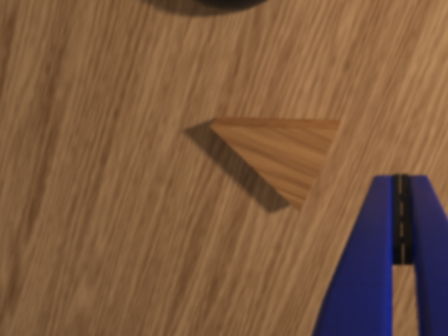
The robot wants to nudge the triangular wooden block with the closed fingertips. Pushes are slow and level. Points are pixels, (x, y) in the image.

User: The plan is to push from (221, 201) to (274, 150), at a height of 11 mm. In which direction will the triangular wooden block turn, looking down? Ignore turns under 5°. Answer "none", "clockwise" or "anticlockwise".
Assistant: clockwise
